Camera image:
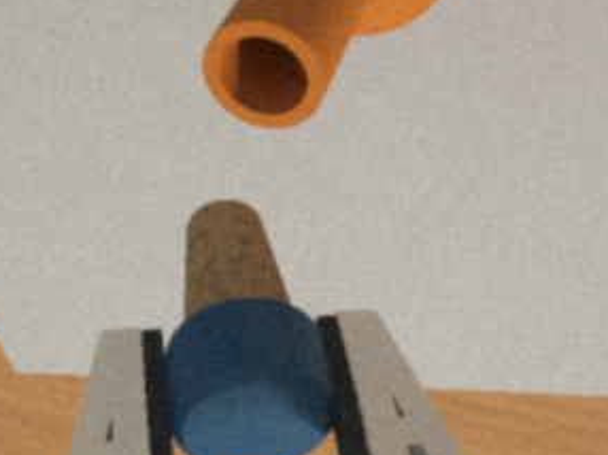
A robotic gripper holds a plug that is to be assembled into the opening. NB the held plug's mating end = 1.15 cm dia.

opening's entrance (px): [262, 76]
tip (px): [224, 228]
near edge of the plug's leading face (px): [237, 200]
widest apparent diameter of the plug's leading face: 76 px
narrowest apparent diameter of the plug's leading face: 57 px
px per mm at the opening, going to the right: 7.6
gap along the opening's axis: 27.9 mm
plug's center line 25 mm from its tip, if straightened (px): [145, 387]
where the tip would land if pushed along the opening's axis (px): [289, 98]
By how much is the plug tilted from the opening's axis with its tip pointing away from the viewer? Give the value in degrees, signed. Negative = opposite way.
10
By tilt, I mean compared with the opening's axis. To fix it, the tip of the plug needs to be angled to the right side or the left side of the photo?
It needs to be angled to the right side.
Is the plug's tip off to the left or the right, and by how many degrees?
The left, 22°
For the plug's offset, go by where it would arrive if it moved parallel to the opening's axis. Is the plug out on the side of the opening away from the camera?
Yes
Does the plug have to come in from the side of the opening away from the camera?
Yes
